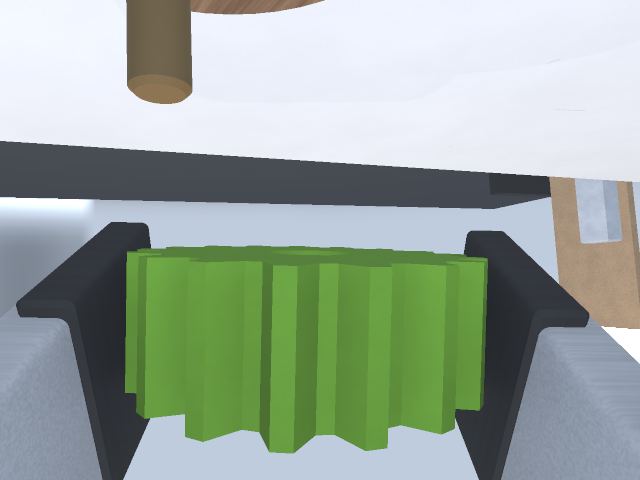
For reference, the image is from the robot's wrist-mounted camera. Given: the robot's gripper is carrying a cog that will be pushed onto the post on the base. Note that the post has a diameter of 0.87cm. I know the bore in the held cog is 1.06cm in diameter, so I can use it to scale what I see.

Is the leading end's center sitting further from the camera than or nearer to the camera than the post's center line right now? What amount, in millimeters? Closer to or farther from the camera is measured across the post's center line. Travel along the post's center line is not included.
Nearer, 11 mm

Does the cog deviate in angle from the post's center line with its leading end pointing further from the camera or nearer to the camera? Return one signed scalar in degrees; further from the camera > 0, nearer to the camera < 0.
-7

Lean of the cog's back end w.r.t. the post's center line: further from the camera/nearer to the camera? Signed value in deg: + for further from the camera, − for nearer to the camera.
7

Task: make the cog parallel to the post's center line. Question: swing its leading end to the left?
Yes

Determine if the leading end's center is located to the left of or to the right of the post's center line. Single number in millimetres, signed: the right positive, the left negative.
18

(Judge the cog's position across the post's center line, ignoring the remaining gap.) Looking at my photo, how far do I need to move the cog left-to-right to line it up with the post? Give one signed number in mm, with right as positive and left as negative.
-18 mm
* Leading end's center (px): x=309, y=252
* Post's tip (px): x=160, y=94
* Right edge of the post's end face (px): x=186, y=95
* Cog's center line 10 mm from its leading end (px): x=308, y=335
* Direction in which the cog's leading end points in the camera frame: [0.02, -1.00, -0.02]
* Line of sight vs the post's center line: 68°

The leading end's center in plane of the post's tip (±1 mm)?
No
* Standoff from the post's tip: 24 mm
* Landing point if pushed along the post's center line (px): x=301, y=62
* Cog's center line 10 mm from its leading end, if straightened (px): x=313, y=337
